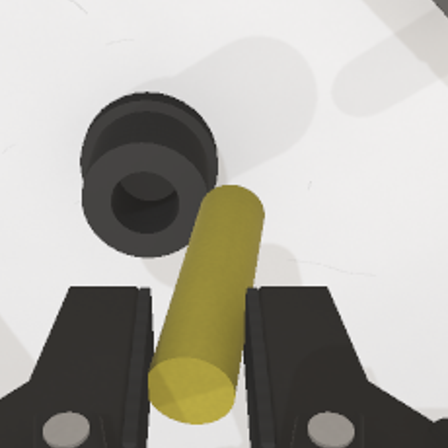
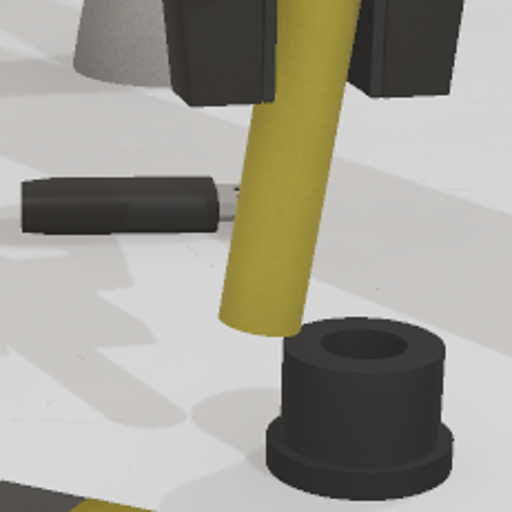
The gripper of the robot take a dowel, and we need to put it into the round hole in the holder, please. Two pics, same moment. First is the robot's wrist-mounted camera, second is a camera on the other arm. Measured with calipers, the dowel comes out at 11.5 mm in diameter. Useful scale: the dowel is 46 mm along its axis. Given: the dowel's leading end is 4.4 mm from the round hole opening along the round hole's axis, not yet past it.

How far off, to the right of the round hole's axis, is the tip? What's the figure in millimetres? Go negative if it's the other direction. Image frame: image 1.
15.4

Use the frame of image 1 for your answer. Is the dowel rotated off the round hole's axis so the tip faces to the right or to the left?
Right

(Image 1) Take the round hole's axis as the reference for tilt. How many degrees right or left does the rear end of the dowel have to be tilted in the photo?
9° right.

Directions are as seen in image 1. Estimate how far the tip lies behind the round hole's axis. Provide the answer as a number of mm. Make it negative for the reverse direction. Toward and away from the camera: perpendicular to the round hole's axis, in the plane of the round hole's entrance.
-0.7

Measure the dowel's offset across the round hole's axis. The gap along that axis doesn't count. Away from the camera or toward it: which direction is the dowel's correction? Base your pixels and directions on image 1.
Away from the camera.
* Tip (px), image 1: (231, 214)
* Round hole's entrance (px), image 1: (145, 203)
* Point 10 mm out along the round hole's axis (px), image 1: (141, 232)
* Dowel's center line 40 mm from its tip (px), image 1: (196, 363)
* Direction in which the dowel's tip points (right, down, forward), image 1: [0.15, -0.65, 0.75]
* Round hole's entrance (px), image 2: (363, 344)
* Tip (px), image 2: (259, 322)
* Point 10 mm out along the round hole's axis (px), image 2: (367, 275)
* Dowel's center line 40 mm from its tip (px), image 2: (310, 30)
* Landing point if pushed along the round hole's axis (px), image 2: (258, 353)
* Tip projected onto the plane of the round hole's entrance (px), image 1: (231, 202)

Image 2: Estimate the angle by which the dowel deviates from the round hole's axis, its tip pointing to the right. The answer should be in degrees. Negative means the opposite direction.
-8

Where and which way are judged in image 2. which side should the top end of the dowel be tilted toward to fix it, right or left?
left
